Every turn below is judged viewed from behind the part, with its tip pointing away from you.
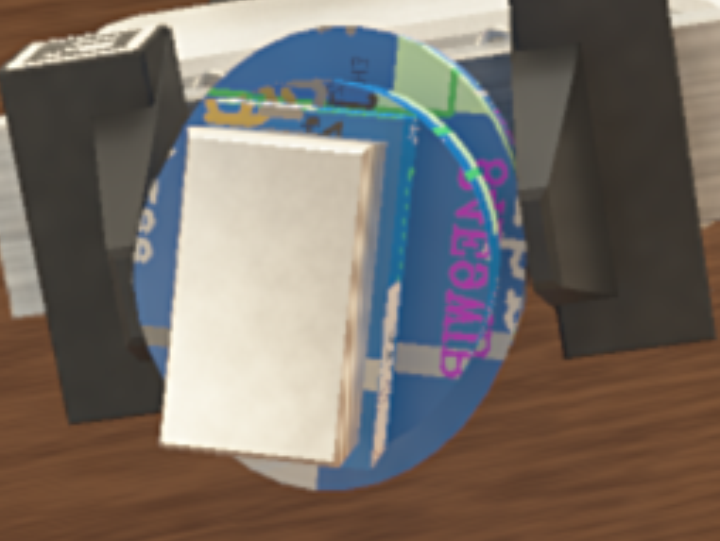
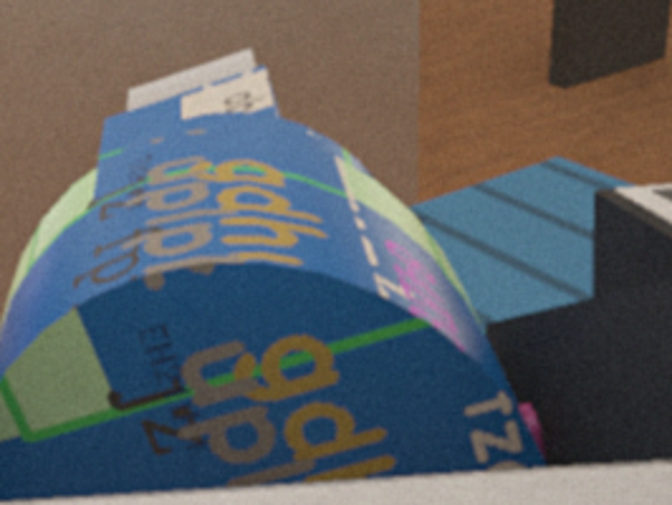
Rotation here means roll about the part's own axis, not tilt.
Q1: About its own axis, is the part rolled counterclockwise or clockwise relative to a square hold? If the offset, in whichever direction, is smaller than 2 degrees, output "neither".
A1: counterclockwise
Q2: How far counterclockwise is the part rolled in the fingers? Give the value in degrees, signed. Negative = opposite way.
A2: 13.9
